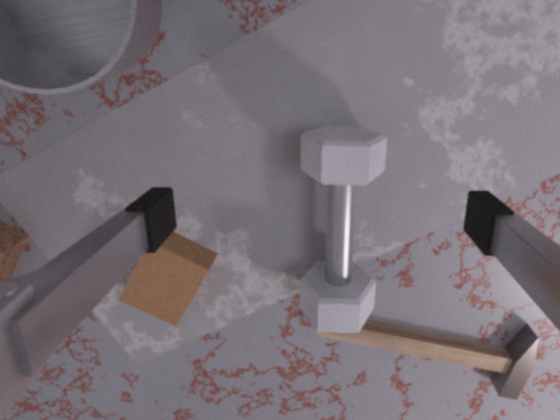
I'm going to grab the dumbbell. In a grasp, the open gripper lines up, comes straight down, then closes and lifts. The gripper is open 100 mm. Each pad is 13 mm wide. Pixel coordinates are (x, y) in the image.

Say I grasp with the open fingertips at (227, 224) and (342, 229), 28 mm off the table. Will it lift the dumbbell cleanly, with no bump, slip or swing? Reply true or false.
false
